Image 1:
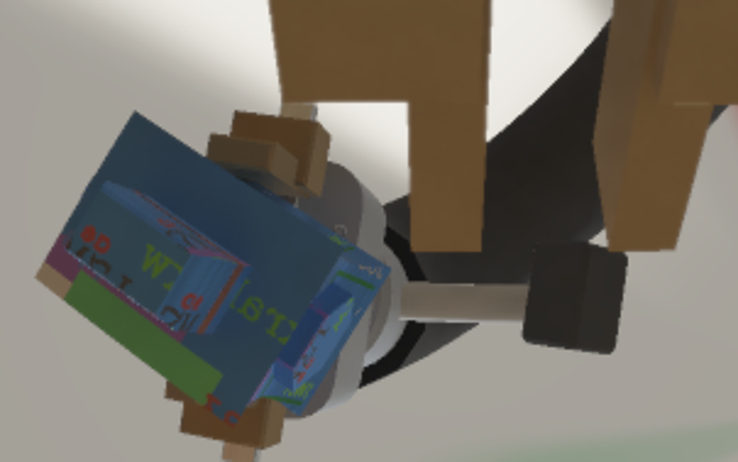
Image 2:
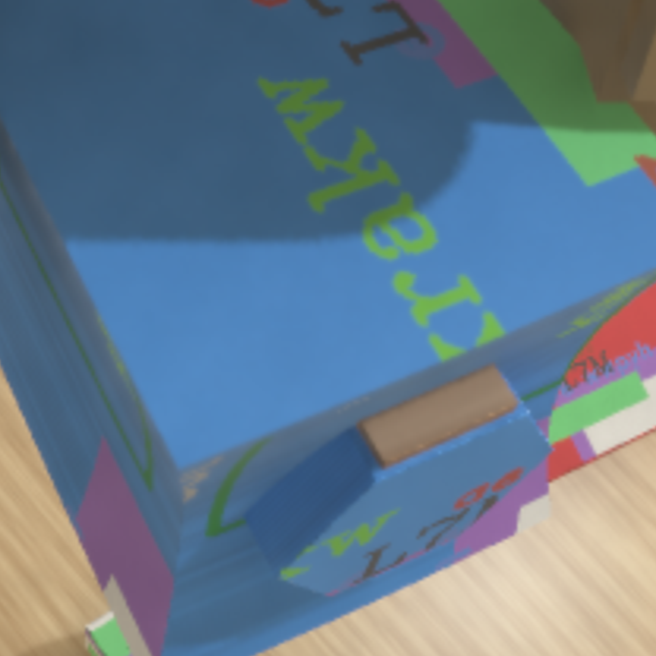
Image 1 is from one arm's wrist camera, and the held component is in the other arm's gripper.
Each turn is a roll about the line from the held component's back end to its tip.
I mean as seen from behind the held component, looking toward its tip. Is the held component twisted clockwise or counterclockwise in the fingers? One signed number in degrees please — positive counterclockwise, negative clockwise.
23

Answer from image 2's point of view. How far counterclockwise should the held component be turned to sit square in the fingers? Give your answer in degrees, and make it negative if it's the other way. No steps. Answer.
-23

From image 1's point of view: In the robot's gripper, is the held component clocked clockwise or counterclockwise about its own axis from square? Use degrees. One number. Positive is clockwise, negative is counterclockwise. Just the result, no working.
23

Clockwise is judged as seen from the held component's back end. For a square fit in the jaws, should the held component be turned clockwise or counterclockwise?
Clockwise
